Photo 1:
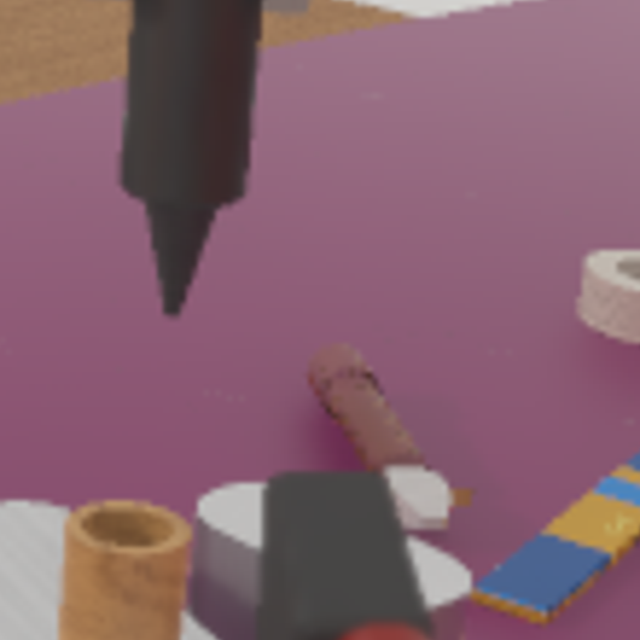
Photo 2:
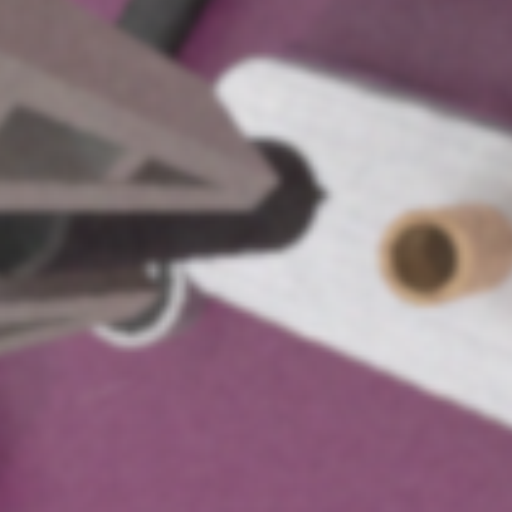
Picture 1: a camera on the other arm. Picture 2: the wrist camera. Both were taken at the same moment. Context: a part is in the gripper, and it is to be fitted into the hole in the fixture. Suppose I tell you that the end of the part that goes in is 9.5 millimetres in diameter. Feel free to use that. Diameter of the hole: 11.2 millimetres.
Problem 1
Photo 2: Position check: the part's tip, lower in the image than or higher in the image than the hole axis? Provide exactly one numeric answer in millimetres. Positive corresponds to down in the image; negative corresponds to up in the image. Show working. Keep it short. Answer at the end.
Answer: Tip at [324, 194], hole at [423, 258]
Gap along the axis ≈ 23.4 mm
Pushed straight in, it lands at [390, 188]
Its miss has a component of 73.8 px up in the image
Scale that way ≈ 6.52 px/mm
Offset = 73.8 / 6.52 = 11.3 mm
Answer: -11.3
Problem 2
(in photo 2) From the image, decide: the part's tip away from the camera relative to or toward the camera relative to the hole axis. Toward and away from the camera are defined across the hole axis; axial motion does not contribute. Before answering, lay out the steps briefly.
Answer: Photo 2: tip at [324, 194], hole at [423, 258]
Photo 1: tip at [172, 315], hole at [128, 527]
Let g be the gap along the axis, d the offset away from photo 2's camera, and s the offset downward in photo 2
s ≈ -11.3 mm
In photo 2 it looks 11.4 mm out along the axis: 0.38 g + 0.92 d + 0.07 s = 11.4
In photo 1 it looks 26.0 mm out along the axis: 0.91 g + 0.23 d - 0.35 s = 26.0
Solving: g = 23.3 mm, d = 3.6 mm
Answer: Away
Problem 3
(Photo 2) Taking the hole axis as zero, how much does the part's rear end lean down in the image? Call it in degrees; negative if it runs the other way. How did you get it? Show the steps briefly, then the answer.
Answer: Tip at [324, 194]
10 mm back along its center line: [289, 195]
If it were straight, that would be at [291, 197]
The difference has a component of 2.4 px up in the image
At about 7.45 px/mm, that's 2.4 / 7.45 = 0.3 mm
Its rear end leans asin(0.3 / 10) = 2° that way, so its tip points down in the image
Answer: -2
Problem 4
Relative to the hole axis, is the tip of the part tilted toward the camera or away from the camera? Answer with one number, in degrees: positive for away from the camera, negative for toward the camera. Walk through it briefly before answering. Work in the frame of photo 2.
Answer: Tip at [324, 194]
10 mm back along its center line: [289, 195]
If it were straight, that would be at [291, 197]
The difference has a component of 1.4 px away from the camera
At about 6.69 px/mm, that's 1.4 / 6.69 = 0.2 mm
Its rear end leans asin(0.2 / 10) = 1° that way, so its tip points toward the camera
Answer: -1
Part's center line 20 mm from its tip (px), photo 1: [185, 155]
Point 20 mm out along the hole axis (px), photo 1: [140, 372]
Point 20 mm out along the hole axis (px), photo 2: [370, 269]
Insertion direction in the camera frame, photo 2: [0.56, -0.06, 0.83]
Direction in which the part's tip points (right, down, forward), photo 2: [0.58, -0.03, 0.81]
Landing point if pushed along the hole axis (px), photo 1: [157, 491]
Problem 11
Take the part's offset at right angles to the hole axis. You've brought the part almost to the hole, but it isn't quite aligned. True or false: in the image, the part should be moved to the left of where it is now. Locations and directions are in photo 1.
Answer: True
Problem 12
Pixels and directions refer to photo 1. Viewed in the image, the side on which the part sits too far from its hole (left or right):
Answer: Right
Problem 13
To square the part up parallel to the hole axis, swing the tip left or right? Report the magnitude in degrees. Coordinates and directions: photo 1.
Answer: 0°
